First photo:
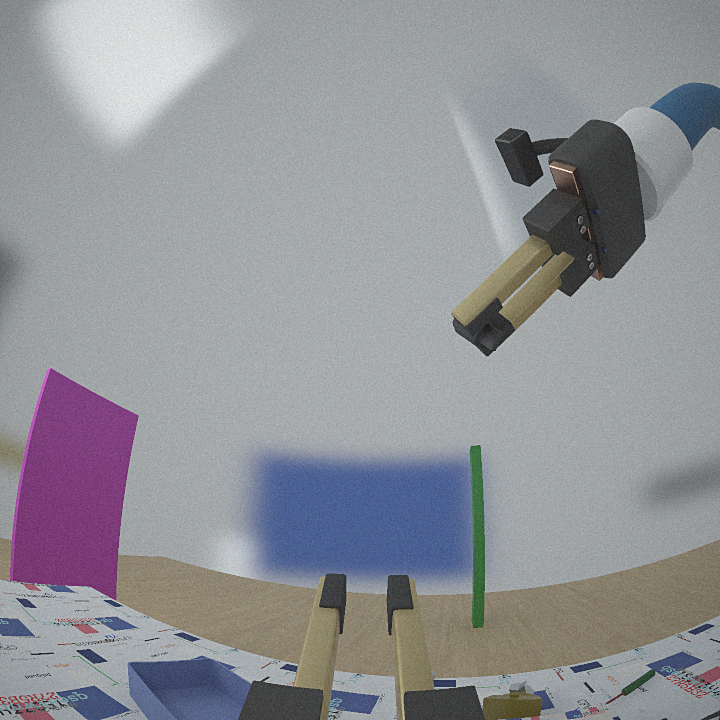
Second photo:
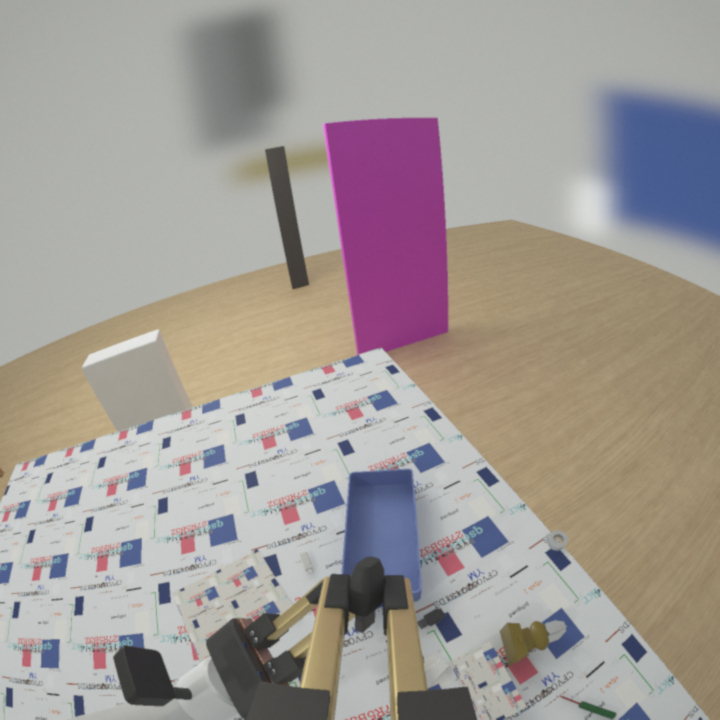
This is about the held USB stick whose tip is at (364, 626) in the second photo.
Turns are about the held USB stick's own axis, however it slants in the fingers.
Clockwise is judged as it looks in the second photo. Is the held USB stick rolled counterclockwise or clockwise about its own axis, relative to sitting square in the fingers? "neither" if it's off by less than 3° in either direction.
Clockwise
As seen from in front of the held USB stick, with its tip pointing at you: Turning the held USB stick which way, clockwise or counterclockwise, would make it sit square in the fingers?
Clockwise
